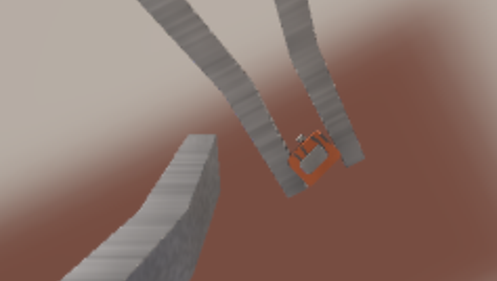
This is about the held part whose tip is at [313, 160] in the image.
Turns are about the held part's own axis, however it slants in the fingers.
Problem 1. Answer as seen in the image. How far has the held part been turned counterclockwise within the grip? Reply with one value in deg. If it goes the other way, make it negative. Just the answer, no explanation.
18
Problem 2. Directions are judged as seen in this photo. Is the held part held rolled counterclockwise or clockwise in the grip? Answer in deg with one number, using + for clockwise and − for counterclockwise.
-18
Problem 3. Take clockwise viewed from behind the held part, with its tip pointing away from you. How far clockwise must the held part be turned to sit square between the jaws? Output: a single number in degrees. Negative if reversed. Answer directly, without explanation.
-18
